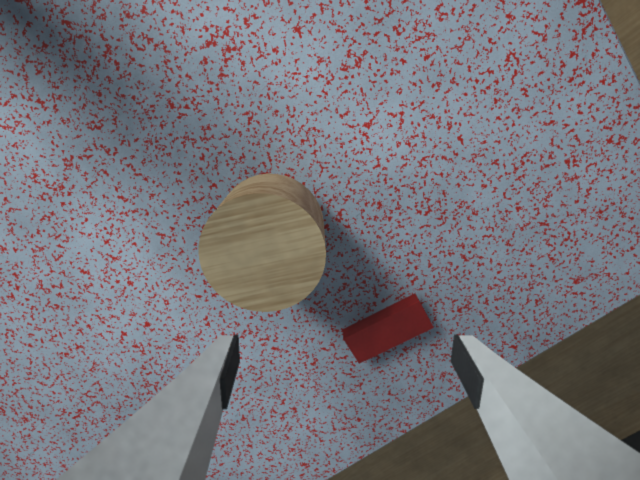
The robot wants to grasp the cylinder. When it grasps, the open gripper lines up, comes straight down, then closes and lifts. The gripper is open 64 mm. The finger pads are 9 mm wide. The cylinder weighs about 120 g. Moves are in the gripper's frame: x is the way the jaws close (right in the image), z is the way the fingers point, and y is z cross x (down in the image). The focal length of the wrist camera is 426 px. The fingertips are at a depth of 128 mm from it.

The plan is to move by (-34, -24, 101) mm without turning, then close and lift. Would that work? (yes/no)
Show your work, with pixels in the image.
Open fingertips: (203, 192) and (330, 193)
Their height above the table: 58 mm
Way in: clear.
Between the pads: nothing. They close 3 mm short of it.
Answer: no

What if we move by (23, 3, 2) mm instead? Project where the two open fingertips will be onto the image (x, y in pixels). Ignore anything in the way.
(316, 350) and (522, 350)

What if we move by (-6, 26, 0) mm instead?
(225, 418) and (424, 418)

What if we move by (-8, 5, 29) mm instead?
(230, 315) and (403, 315)

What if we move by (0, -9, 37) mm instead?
(254, 269) and (424, 270)
